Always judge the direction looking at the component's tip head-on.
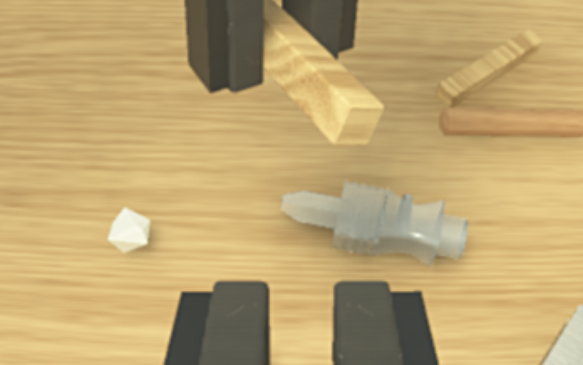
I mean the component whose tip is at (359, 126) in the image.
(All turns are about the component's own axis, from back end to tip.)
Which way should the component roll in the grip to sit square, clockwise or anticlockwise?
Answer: Anticlockwise
